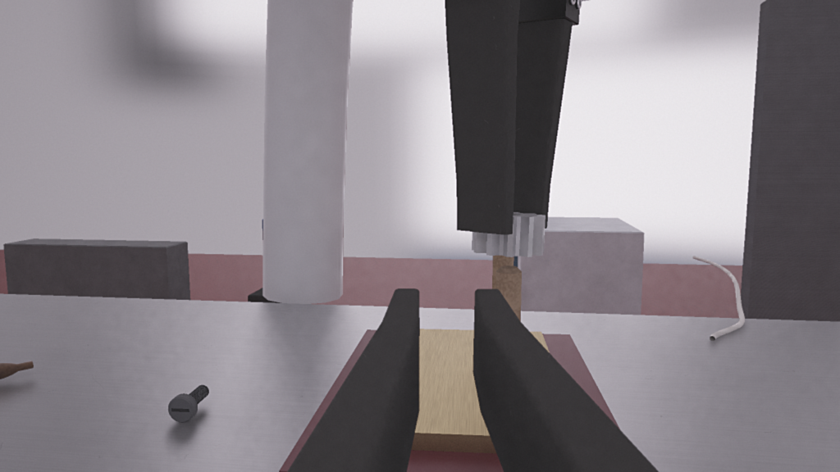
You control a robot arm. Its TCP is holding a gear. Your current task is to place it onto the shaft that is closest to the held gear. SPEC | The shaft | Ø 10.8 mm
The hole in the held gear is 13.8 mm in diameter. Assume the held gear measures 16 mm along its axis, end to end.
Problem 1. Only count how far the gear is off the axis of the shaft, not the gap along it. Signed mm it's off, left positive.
1 mm

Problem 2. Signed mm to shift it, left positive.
-1 mm

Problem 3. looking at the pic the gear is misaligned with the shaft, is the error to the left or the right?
to the left

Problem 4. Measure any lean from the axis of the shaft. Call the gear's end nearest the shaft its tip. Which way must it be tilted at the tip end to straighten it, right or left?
right
